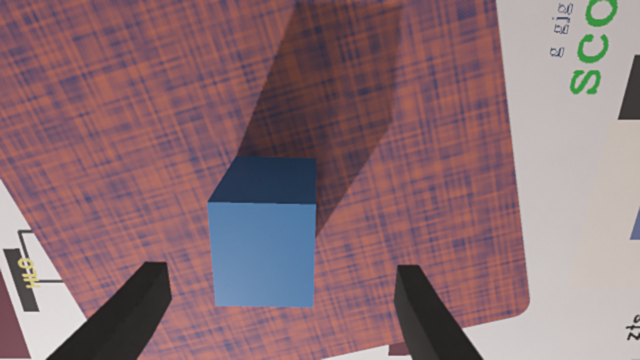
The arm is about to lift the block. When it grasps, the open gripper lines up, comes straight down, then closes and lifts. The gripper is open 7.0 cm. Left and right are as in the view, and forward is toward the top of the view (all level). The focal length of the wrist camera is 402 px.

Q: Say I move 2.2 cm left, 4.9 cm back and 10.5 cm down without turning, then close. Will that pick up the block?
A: Yes.

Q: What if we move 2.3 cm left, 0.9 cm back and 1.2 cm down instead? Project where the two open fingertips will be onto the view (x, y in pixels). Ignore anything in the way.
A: (119, 282) and (322, 285)

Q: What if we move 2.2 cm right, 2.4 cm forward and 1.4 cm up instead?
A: (223, 236) and (496, 239)

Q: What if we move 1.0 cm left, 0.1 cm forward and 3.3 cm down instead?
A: (172, 227) and (353, 229)
